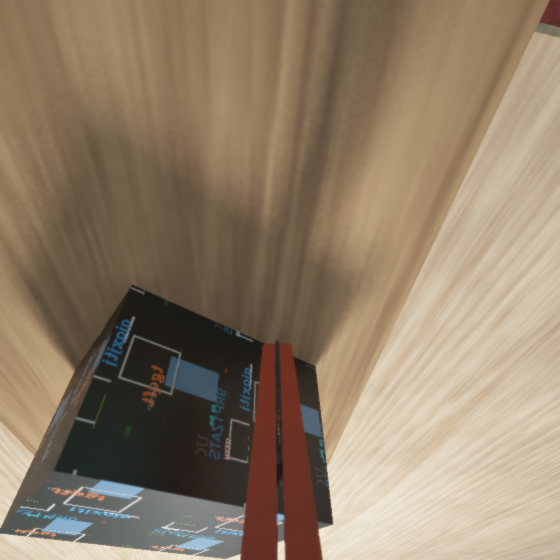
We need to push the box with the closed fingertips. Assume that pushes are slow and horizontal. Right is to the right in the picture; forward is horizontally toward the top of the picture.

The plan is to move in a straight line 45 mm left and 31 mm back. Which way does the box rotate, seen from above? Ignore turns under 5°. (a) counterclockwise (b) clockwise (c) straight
a

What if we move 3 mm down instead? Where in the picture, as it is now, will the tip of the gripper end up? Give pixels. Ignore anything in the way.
[277, 349]
